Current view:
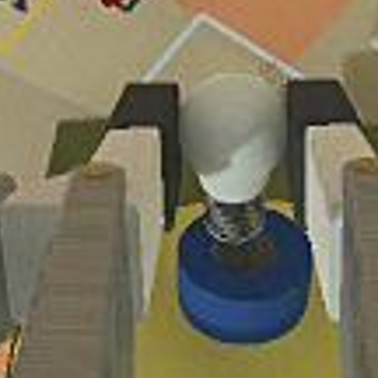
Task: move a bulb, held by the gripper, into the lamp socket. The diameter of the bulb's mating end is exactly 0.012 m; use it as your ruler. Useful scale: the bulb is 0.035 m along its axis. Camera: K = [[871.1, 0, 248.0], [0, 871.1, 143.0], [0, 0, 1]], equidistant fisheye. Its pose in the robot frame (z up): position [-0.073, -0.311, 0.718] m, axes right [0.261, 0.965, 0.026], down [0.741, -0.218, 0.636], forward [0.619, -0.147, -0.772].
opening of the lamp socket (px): (245, 250)
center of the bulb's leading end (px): (234, 221)
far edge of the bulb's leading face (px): (235, 200)
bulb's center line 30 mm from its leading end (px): (232, 106)
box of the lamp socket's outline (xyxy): [212, 226, 278, 275]
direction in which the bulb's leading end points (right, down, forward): [0.00, 0.72, 0.69]
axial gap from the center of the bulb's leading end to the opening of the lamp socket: 4 mm
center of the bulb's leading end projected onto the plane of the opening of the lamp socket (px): (234, 236)
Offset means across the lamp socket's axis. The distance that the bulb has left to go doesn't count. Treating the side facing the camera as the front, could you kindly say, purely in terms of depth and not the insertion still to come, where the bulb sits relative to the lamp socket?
Behind it
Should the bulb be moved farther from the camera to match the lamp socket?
No
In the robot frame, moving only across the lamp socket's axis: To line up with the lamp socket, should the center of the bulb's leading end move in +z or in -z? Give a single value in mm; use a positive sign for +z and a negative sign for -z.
4
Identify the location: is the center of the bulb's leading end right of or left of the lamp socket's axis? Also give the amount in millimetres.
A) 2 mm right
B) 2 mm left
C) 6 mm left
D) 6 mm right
B
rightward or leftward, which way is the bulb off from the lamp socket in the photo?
leftward
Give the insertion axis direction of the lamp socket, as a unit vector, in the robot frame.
[0.95, -0.30, 0.00]
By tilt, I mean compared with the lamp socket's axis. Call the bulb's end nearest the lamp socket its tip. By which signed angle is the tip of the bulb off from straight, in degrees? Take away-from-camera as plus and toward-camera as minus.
+4°
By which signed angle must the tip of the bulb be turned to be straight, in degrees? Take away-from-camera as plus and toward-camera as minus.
-4°
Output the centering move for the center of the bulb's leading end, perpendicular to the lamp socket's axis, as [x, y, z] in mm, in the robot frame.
[0.6, 2.0, 3.9]
